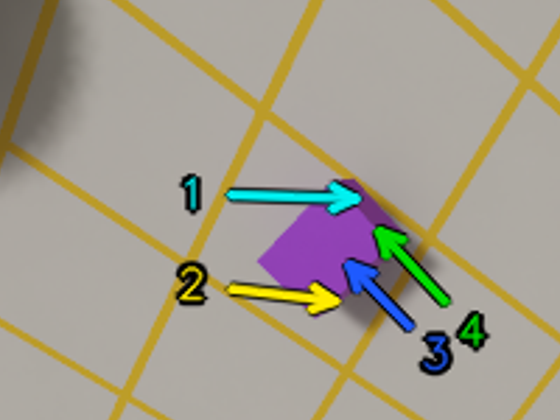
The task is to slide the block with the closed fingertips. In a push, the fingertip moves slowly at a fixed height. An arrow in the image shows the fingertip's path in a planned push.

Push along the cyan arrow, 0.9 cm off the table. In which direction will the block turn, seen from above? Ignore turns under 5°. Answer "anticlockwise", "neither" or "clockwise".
clockwise
